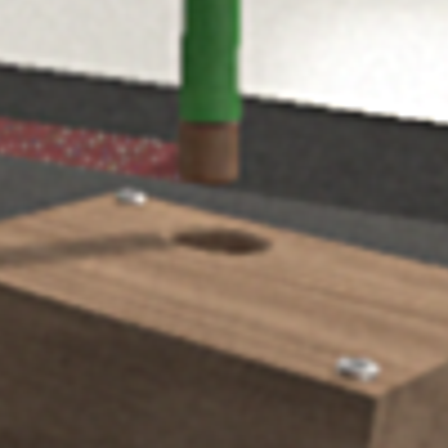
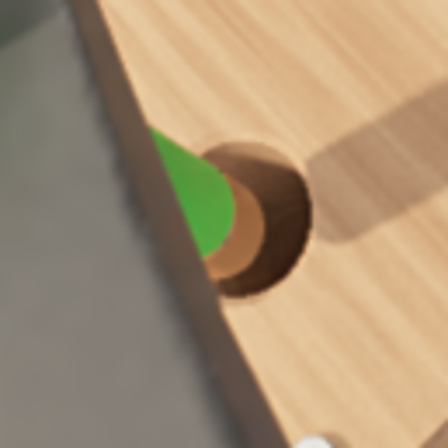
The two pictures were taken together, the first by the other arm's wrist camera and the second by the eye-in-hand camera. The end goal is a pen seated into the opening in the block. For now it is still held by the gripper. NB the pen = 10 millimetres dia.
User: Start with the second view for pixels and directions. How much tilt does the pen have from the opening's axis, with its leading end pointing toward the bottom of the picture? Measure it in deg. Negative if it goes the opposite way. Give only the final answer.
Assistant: -3
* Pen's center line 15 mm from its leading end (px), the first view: (209, 94)
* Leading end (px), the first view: (206, 180)
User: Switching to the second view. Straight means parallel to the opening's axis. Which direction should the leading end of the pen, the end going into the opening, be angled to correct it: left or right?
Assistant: right
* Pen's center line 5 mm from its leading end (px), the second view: (203, 220)
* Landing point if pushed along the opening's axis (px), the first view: (200, 233)
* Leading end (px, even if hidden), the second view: (218, 229)
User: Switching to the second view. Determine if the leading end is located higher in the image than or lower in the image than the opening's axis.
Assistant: Lower
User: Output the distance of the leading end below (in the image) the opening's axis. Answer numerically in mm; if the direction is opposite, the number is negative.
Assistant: 4
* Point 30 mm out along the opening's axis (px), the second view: (123, 144)
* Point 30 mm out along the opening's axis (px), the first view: (236, 67)
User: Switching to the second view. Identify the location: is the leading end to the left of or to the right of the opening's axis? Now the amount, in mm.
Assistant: 2 mm right
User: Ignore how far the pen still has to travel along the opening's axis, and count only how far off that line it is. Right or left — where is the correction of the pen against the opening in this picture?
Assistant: Left
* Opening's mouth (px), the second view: (235, 215)
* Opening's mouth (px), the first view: (217, 239)
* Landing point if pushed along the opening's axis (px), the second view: (251, 249)
